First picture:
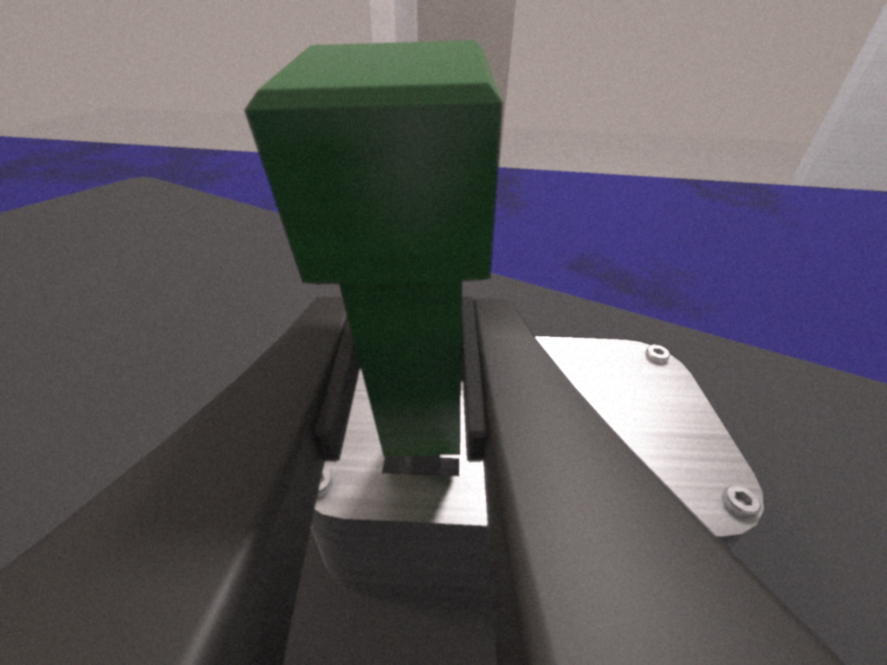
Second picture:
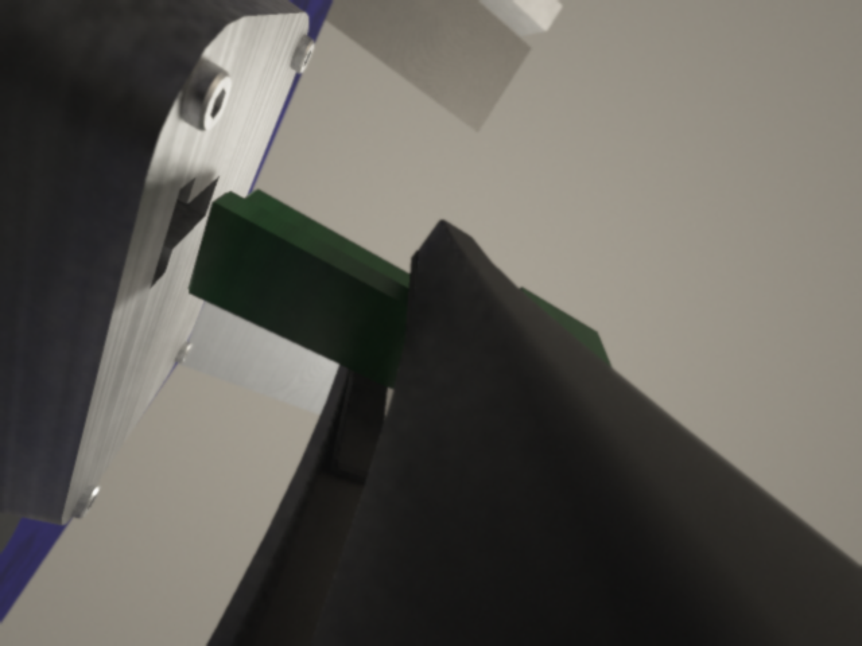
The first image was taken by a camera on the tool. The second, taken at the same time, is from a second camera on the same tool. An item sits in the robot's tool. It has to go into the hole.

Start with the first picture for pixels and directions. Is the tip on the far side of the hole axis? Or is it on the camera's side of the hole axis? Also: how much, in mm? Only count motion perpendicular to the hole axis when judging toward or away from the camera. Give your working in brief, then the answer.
The first picture: tip at [423, 423], hole at [423, 442]
The second picture: tip at [225, 225], hole at [190, 217]
Let g be the gap along the axis, d the offset away from the first picture's camera, and s the offset to the right in the first picture
s ≈ 0.0 mm
In the first picture it looks 3.2 mm out along the axis: 0.6 g + 0.8 d = 3.2
In the second picture it looks 3.5 mm out along the axis: 0.98 g + 0.15 d + 0.12 s = 3.5
Solving: g = 3.3 mm, d = 1.5 mm
=> 1.5 mm to the far side
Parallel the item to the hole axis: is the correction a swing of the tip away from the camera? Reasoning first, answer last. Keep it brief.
If it were straight, the item would be seen about 39° from end-on
It's seen about 33° from end-on
Its back end leans 39 - 33 = 6° towards the camera, so its tip points away from the camera
=> No
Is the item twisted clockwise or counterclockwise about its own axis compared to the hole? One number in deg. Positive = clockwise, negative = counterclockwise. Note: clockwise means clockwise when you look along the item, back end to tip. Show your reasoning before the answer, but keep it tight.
Across its tip, its midline runs from [389, 424] to [457, 423]
Matched to the hole, that would run from [389, 423] to [457, 424]
So it's rolled about 2° counterclockwise
=> -2
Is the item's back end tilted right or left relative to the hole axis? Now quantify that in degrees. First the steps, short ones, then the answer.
Tip at [423, 423]
50 mm back along its center line: [391, 124]
If it were straight, that would be at [416, 110]
The difference has a component of 24.7 px left
At about 10.25 px/mm, that's 24.7 / 10.25 = 2.4 mm
Its back end leans asin(2.4 / 50) = 3° that way, so its tip points right
=> 3° left
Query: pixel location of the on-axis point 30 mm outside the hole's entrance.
[420, 306]
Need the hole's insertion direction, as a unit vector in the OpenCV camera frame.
[-0.02, 0.79, 0.62]
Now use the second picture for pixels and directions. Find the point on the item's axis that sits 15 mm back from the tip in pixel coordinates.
[338, 285]
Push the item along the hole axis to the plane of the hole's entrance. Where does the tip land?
[196, 211]
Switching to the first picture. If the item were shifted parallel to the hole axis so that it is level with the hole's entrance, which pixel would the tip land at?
[423, 435]
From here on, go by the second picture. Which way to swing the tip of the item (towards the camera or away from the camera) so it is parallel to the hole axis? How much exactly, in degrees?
6° towards
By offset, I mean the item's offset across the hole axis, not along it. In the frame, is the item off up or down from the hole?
up
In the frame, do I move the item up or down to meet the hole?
down
